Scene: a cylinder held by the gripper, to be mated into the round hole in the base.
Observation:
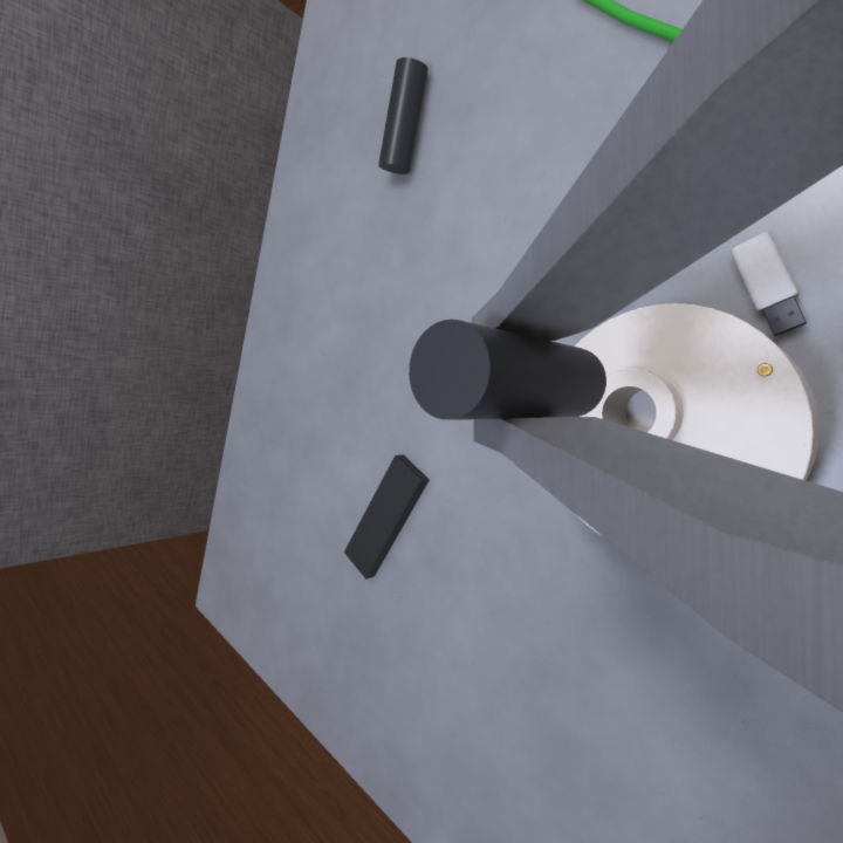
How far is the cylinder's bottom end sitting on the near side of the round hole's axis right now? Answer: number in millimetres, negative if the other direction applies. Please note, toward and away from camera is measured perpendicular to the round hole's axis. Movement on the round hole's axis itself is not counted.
4.3
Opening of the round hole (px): (628, 412)
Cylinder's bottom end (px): (571, 382)
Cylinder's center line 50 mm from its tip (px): (479, 373)
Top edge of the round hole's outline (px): (630, 386)
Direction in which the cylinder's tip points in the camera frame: [0.63, -0.01, 0.78]
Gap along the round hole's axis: 66.2 mm
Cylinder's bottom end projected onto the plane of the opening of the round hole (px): (641, 389)
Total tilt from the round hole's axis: 0.3°
